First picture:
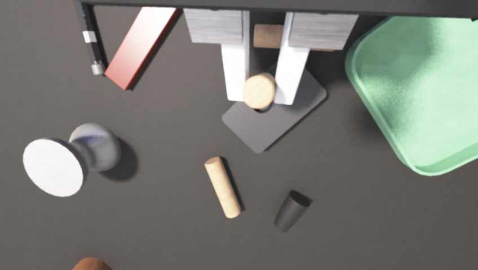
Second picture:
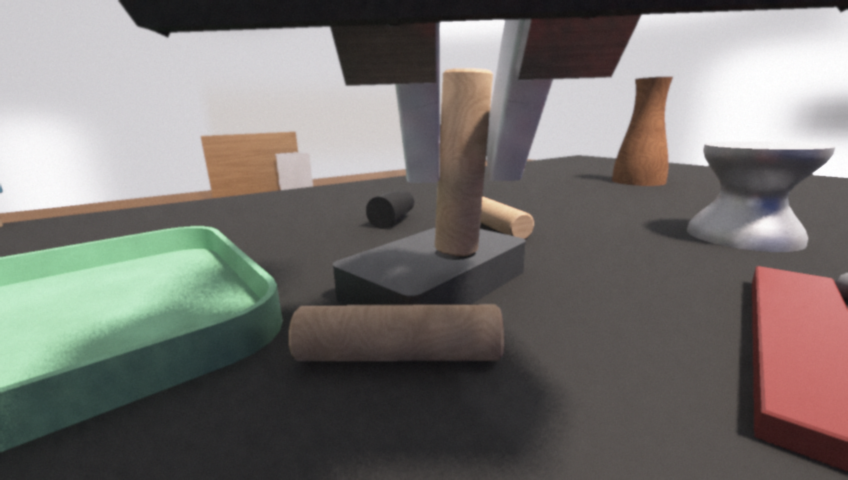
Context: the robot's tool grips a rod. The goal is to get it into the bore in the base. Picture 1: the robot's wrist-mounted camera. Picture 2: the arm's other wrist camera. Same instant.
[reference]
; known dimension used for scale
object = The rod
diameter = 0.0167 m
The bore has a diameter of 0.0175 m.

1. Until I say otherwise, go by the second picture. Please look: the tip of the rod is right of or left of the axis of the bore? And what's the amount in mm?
0 mm

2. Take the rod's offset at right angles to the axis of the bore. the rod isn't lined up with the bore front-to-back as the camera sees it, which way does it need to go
back, away from the camera

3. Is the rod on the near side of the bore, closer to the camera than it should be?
Yes
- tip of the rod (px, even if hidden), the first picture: [264, 83]
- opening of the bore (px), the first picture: [261, 103]
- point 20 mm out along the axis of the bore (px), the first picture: [261, 107]
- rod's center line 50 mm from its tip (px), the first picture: [259, 90]
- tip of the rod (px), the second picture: [456, 249]
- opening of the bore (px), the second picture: [455, 252]
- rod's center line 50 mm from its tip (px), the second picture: [465, 111]
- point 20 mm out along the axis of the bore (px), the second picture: [455, 207]
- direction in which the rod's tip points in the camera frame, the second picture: [-0.03, 0.95, 0.32]
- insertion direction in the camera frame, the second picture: [0.03, 0.95, 0.31]
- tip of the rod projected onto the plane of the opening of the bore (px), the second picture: [456, 267]
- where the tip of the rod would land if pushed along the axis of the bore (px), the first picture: [264, 82]

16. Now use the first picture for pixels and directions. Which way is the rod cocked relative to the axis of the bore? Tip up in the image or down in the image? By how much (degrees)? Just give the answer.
down, 1 deg

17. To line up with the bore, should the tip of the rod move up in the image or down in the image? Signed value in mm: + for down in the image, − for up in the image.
17

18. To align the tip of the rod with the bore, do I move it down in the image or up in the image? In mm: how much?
down, 17 mm
